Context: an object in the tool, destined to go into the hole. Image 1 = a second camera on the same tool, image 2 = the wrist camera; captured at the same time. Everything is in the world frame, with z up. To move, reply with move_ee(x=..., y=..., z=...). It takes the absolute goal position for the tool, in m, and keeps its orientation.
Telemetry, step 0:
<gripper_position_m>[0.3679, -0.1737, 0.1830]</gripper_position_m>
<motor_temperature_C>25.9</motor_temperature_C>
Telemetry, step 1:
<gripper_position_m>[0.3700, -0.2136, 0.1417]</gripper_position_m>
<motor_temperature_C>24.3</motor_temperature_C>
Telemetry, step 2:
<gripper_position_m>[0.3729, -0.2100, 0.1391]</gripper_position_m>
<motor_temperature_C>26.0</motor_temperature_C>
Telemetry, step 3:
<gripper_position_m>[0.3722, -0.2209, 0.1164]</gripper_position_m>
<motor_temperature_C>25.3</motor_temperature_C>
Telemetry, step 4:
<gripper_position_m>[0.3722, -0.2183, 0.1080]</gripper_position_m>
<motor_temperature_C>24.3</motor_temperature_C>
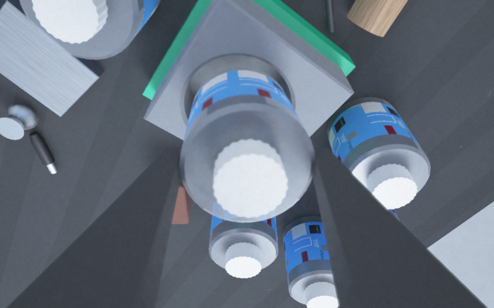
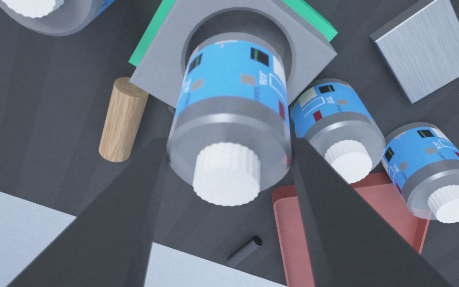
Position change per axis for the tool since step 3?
[0.0000, 0.0026, -0.0084]
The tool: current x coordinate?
0.3722
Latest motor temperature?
24.3 C
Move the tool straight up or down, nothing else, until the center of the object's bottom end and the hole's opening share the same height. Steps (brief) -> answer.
Now at [0.3722, -0.2183, 0.1080]
Move by [0.0000, 0.0000, -0.0078]
x: 0.3722 + 0.0000 = 0.3722
y: -0.2183 + 0.0000 = -0.2183
z: 0.1080 - 0.0078 = 0.1002
So: move_ee(x=0.3722, y=-0.2183, z=0.1002)
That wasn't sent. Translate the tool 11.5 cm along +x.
move_ee(x=0.4872, y=-0.2183, z=0.1080)
